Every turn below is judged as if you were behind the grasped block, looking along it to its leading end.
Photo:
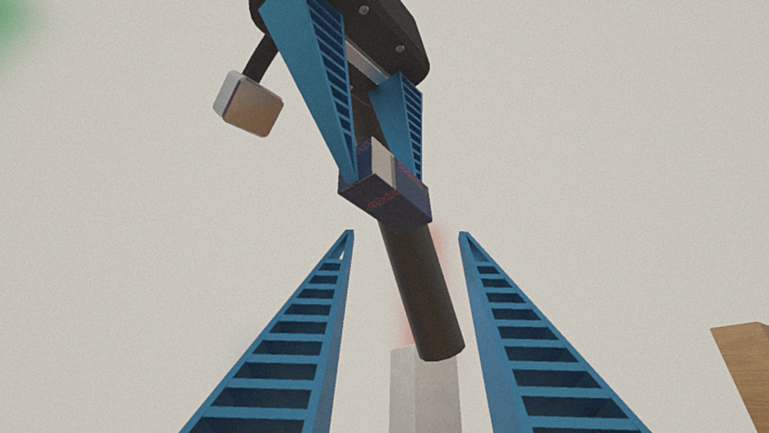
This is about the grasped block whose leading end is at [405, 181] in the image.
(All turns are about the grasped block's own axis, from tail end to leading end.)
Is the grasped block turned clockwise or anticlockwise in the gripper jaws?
Anticlockwise
